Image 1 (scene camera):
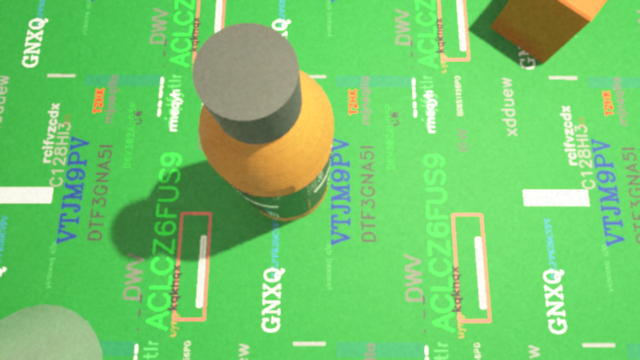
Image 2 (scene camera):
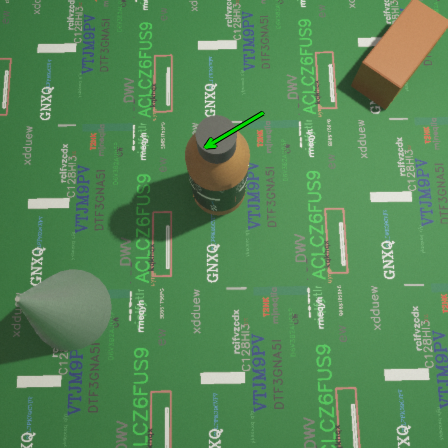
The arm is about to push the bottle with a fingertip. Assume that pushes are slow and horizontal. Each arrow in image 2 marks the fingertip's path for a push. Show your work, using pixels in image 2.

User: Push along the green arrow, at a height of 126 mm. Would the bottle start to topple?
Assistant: Center of mass: [218, 170]
Path: [262, 113] to [206, 146]
The push is 126 mm up, and the edge of the base is 24 mm past the center of mass.
Tipping takes table friction over about 0.2, and most tables have more.
Answer: Yes.
